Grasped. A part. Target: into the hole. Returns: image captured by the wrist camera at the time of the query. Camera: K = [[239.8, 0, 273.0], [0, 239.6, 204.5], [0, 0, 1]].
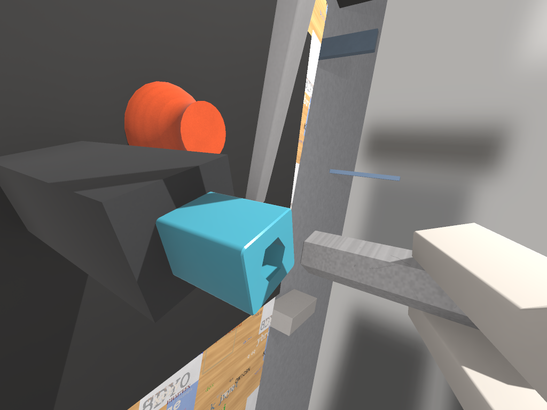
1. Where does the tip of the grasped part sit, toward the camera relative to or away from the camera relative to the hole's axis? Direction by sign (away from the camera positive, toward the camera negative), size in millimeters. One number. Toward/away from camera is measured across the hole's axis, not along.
5

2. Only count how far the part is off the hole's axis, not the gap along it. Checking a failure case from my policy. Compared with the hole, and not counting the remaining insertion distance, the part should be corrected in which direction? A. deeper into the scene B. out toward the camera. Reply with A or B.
B

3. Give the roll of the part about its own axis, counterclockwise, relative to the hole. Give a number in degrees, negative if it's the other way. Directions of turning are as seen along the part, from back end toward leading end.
0

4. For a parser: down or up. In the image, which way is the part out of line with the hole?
up

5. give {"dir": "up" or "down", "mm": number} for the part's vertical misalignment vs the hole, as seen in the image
{"dir": "up", "mm": 5}

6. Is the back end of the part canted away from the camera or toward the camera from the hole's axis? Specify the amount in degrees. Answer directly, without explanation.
8° toward

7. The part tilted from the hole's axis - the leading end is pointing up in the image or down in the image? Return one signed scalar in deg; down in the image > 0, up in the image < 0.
1

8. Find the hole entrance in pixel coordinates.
x=273, y=259

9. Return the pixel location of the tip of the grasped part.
x=310, y=251

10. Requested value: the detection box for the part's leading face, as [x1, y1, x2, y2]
[299, 231, 320, 271]

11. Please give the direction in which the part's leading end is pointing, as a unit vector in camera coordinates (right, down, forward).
[-0.78, -0.12, 0.61]

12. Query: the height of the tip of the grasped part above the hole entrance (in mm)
7

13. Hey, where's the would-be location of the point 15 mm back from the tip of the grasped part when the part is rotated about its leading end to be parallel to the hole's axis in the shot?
x=370, y=269

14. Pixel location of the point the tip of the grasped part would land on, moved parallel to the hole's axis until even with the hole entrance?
x=287, y=244
